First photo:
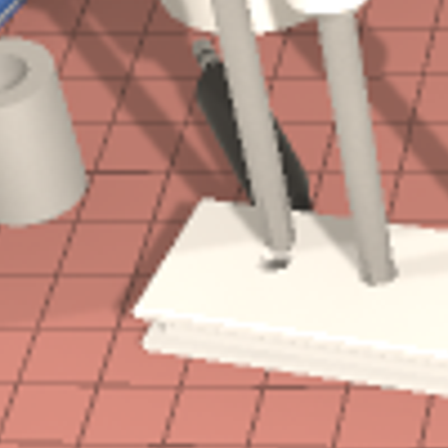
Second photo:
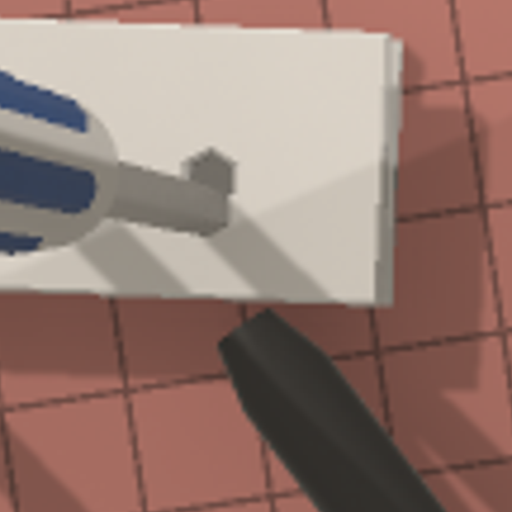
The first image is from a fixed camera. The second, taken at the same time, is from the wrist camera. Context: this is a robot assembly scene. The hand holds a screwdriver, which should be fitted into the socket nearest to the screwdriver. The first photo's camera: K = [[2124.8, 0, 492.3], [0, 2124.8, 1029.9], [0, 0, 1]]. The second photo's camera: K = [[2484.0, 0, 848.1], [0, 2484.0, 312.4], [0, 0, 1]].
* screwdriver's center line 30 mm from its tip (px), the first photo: [243, 65]
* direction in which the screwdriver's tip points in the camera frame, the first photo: [0.09, 0.53, 0.84]
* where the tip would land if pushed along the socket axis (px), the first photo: [281, 245]
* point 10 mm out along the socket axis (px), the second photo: [183, 173]
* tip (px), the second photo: [208, 212]
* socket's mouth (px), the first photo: [273, 258]
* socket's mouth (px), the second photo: [209, 179]
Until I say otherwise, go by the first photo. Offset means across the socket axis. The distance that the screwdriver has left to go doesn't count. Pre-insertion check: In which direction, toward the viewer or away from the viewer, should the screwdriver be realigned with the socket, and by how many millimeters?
Toward the viewer, 3 mm
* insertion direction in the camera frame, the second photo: [0.00, 0.01, 1.00]
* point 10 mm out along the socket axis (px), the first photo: [261, 201]
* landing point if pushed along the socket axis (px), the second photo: [209, 212]
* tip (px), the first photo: [280, 244]
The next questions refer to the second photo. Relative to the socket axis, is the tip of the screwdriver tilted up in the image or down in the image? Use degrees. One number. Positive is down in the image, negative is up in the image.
1
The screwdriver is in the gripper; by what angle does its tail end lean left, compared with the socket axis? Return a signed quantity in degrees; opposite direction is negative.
0
